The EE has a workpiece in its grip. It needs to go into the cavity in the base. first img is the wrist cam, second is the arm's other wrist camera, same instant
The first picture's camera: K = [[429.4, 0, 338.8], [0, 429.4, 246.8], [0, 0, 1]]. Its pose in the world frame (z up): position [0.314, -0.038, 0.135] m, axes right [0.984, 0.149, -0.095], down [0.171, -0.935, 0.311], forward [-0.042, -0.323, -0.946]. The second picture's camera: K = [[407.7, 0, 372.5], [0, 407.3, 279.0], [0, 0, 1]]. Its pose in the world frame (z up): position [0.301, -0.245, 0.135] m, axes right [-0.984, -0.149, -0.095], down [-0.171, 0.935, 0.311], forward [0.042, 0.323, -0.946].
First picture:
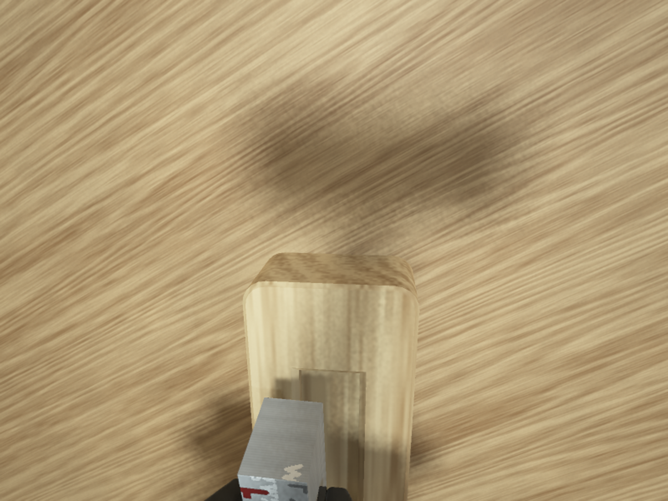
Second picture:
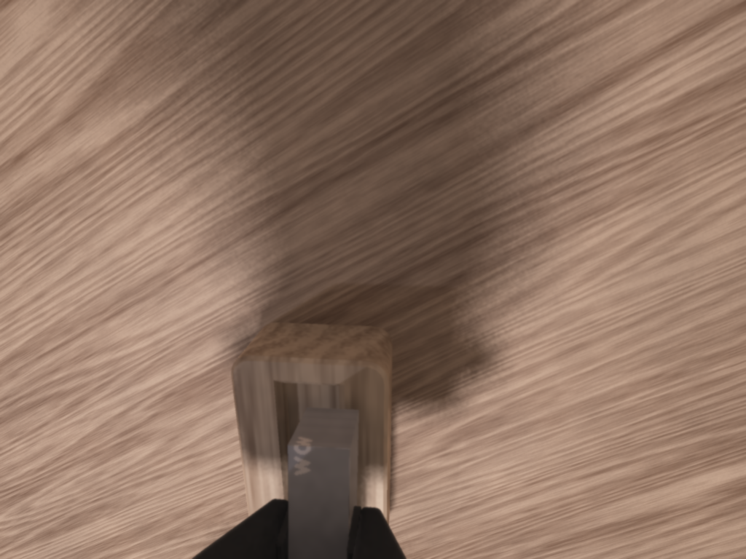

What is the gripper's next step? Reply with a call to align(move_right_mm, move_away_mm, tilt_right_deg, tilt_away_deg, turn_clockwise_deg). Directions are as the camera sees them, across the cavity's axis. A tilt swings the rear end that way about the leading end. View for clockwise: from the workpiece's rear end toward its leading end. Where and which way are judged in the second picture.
align(-8.4, -0.9, 1, 11, -1)

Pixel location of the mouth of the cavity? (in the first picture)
(328, 449)

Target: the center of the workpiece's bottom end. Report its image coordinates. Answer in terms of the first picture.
(299, 460)

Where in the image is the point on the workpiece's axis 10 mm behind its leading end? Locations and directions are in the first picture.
(291, 493)

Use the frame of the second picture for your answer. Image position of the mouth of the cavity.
(312, 458)

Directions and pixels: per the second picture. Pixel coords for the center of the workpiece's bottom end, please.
(331, 487)

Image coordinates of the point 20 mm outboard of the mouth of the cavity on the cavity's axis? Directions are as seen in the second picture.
(296, 509)

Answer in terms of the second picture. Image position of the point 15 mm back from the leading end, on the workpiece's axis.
(323, 520)

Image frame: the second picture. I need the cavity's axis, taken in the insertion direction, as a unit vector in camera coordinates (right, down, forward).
[0.09, -0.31, 0.95]

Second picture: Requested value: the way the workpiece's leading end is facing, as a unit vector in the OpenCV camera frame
[0.06, -0.12, 0.99]

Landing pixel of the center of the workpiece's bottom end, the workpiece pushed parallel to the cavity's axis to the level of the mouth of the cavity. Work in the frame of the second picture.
(336, 467)

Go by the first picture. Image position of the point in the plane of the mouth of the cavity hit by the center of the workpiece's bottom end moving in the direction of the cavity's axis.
(303, 440)

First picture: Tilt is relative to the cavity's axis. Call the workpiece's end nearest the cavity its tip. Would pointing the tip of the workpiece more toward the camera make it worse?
Yes

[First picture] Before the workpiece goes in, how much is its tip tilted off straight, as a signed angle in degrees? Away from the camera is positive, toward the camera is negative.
-11.2°
